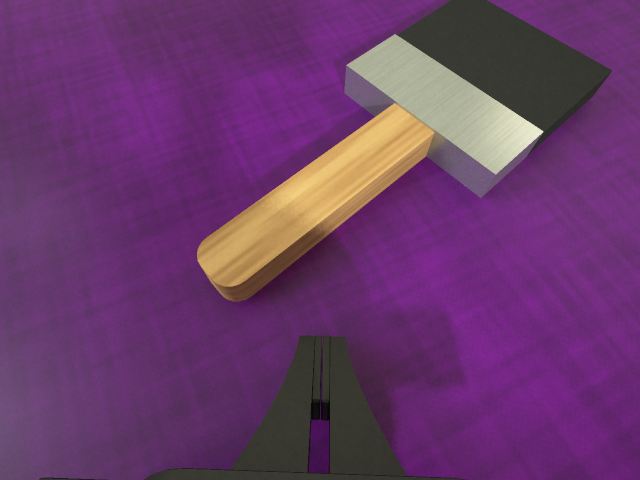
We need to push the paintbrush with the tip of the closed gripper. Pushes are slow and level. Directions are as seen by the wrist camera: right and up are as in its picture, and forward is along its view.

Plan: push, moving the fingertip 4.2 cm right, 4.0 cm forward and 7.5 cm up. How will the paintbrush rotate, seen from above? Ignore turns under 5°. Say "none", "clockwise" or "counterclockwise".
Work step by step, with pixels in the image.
The push goes from (322, 344) to (436, 110).
In the image, it goes mostly up.
The center of mass is at (431, 113).
The push's line passes through the center of mass.
Pushing up, through the center of mass, slides it with almost no turn.
Answer: none
